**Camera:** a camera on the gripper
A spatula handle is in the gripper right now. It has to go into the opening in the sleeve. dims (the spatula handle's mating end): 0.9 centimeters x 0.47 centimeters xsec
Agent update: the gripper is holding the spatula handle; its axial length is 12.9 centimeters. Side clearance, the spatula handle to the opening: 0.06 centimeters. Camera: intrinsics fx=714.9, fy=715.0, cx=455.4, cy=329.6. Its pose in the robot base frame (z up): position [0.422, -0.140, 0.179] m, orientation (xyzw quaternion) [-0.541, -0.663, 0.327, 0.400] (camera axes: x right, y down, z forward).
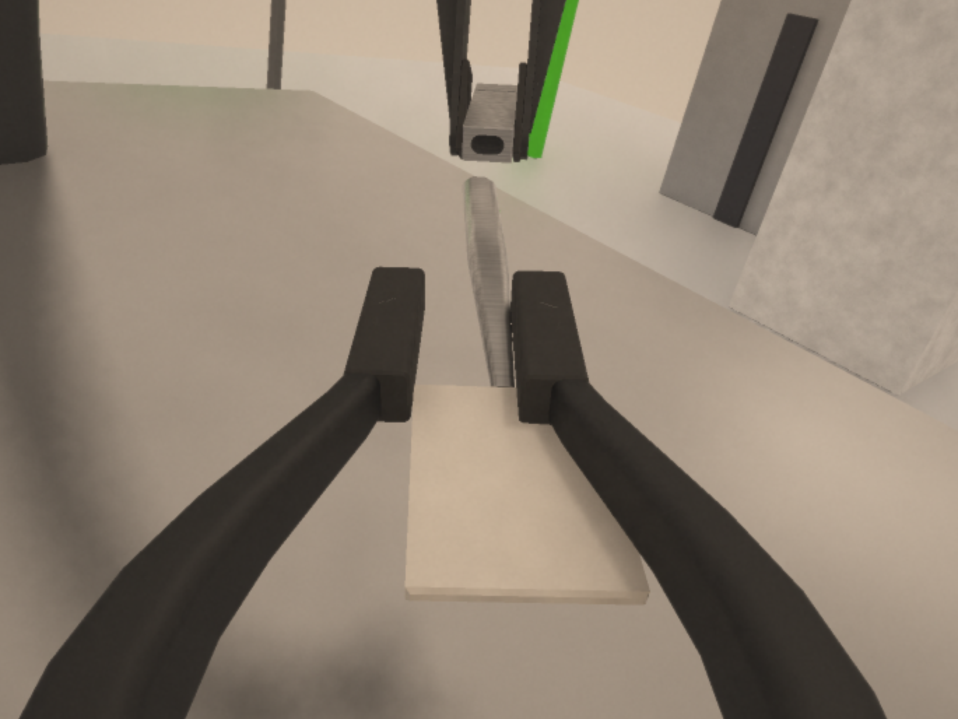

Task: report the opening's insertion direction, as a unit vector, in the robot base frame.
[-0.99, 0.00, 0.13]
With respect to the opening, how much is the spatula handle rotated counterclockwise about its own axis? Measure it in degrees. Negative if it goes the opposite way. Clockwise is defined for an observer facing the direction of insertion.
-3
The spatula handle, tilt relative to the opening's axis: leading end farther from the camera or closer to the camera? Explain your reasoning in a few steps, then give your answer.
Leading end at (478, 181)
50 mm back along its center line: (489, 274)
If it were straight, that would be at (457, 274)
The difference has a component of 6.1 px closer to the camera
At about 4.05 px/mm, that's 6.1 / 4.05 = 1.5 mm
Its rear end leans asin(1.5 / 50) = 2° that way, so its leading end points farther from the camera
Answer: Farther
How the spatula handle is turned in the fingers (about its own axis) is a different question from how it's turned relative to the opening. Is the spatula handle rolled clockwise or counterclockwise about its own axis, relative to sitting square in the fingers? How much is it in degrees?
3° clockwise
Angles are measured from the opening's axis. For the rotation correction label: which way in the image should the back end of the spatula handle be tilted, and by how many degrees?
Left, 8°
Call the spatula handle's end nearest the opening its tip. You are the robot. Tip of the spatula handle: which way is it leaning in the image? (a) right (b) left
b
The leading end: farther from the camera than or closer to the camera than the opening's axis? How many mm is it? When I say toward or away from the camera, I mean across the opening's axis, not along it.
1.4 mm farther
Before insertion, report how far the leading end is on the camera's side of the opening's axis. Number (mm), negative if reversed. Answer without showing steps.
-1.4
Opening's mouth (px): (487, 145)
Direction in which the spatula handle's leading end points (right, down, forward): [-0.02, -0.57, 0.82]
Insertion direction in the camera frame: [0.12, -0.56, 0.82]
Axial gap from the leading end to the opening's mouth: 24.6 mm
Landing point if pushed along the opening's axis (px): (485, 149)
